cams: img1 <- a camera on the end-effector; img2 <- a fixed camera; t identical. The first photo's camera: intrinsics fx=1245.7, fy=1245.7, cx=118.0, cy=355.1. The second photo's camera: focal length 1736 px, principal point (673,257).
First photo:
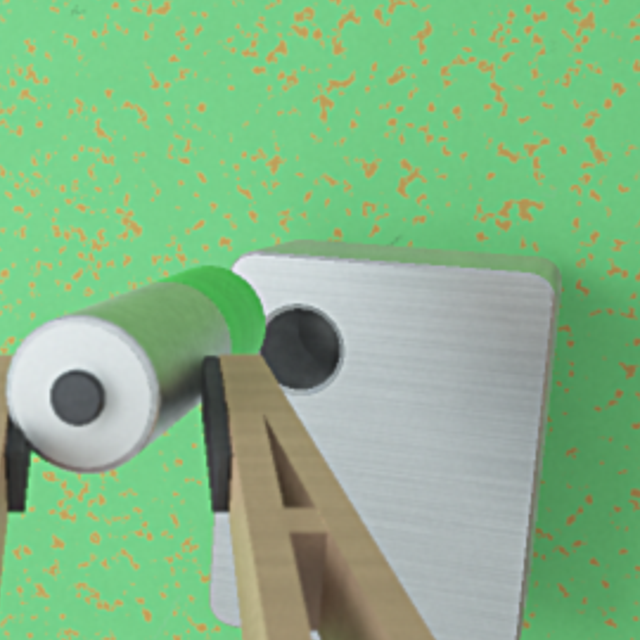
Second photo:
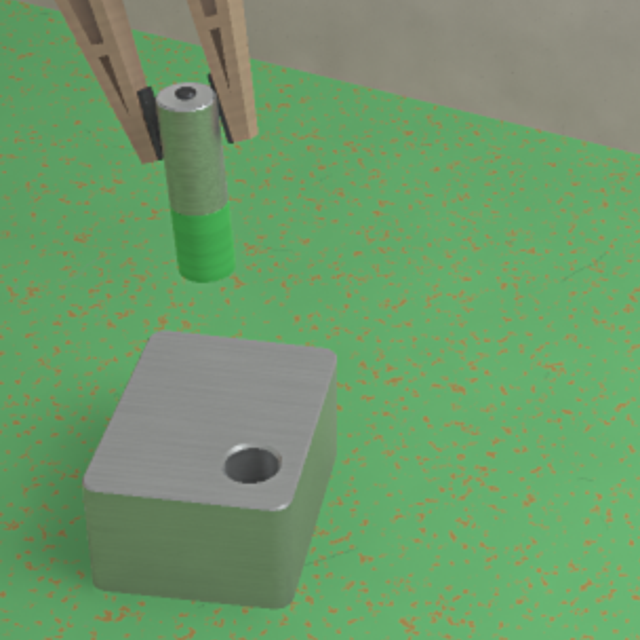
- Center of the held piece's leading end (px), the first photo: (210,322)
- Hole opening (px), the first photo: (298,350)
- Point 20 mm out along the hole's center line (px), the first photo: (272,366)
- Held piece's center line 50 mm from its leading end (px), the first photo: (79,396)
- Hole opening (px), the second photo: (251,463)
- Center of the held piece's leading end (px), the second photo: (207,267)
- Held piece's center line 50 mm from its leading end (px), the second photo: (186,95)
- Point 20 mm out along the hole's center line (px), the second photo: (249,409)
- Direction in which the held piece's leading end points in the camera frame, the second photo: [-0.05, 0.83, 0.56]
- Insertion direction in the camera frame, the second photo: [-0.11, 0.82, 0.56]
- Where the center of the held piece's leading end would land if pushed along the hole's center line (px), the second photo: (218,497)
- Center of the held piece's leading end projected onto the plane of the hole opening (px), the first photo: (333,270)
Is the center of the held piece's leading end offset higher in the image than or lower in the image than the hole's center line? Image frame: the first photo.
Higher
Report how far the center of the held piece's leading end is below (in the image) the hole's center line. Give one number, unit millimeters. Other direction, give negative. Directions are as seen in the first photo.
-15
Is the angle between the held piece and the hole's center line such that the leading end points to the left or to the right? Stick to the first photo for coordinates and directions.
Left
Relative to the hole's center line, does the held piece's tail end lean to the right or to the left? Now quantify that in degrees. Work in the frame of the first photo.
Right, 4 degrees
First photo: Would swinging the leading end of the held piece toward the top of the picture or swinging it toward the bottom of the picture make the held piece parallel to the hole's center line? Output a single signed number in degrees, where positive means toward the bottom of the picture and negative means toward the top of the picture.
0
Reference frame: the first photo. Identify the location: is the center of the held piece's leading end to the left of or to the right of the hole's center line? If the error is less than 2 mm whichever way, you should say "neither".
Right
